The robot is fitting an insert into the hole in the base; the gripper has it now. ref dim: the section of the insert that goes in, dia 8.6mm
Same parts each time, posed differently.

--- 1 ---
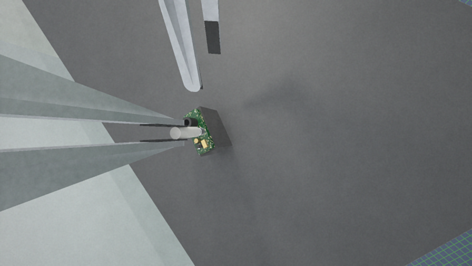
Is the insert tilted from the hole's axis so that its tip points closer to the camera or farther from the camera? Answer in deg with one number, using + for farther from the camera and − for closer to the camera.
9
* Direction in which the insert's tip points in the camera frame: [0.24, -0.04, 0.97]

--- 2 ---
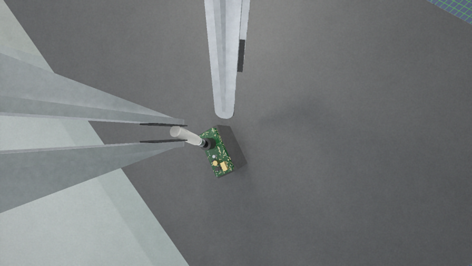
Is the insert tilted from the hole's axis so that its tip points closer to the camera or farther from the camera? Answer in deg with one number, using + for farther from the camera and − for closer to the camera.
5
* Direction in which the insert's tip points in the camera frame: [0.26, 0.26, 0.93]

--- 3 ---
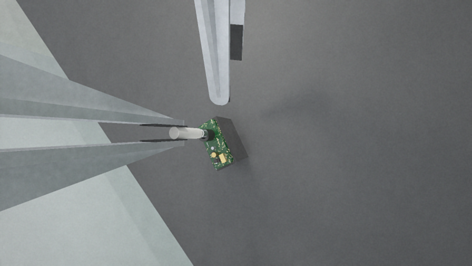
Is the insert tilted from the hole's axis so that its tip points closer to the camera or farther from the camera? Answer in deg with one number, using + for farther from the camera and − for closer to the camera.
2
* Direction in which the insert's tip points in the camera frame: [0.34, 0.01, 0.94]

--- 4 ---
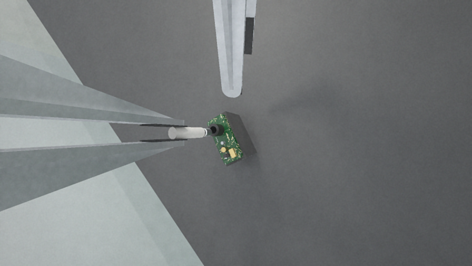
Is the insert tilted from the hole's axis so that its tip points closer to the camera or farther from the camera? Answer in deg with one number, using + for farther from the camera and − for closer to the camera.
-5
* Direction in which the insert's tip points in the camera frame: [0.47, -0.02, 0.88]

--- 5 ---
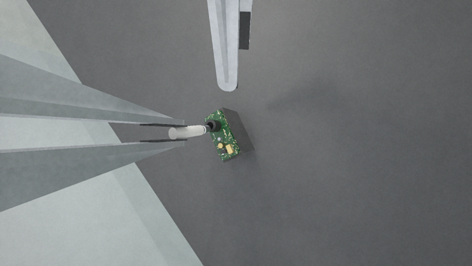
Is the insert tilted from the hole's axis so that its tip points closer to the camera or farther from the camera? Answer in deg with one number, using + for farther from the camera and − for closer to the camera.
-2
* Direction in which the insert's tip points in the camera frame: [0.43, -0.10, 0.90]

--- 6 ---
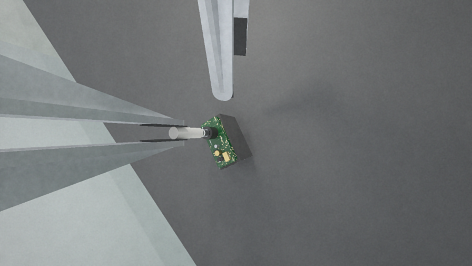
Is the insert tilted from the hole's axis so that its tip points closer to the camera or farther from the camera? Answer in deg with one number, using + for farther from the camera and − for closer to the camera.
0
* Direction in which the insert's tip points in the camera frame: [0.38, 0.00, 0.92]

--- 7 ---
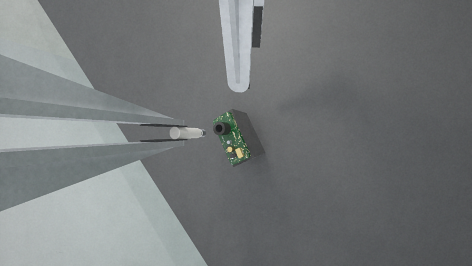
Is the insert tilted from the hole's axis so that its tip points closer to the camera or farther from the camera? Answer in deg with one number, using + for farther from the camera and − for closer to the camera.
9
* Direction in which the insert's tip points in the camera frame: [0.28, 0.01, 0.96]

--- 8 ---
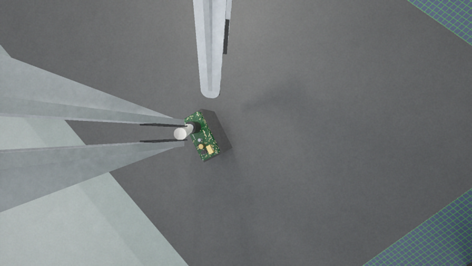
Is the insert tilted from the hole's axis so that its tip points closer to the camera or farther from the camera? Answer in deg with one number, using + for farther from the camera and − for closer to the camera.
19
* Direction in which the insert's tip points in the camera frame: [-0.11, -0.14, 0.98]
